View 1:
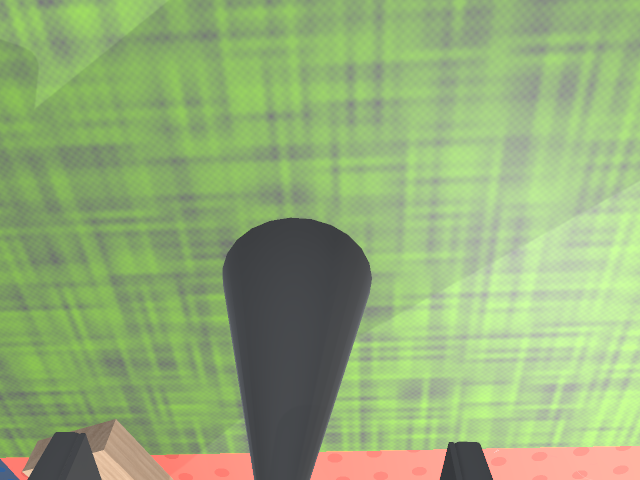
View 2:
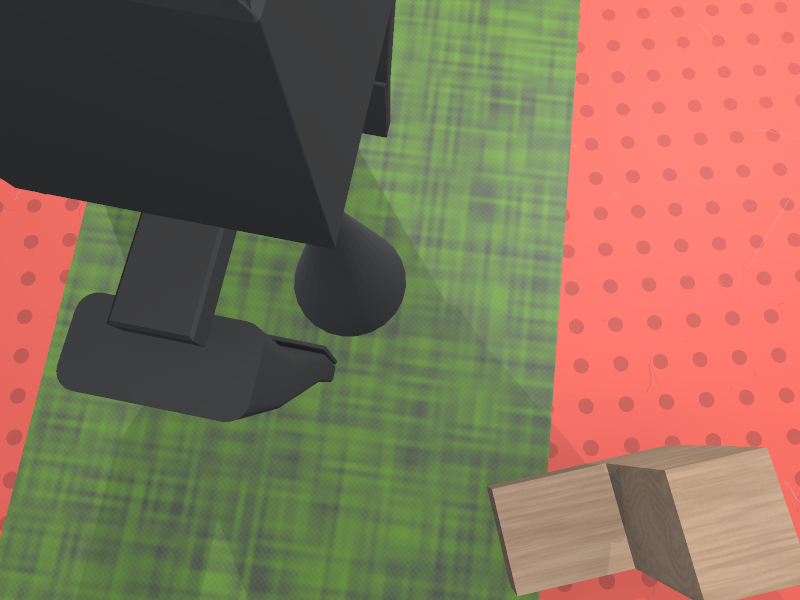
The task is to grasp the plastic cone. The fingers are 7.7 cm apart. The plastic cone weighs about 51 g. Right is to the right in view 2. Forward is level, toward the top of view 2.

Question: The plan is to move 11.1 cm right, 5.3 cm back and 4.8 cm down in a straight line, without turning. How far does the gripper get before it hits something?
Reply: About 12.3 cm
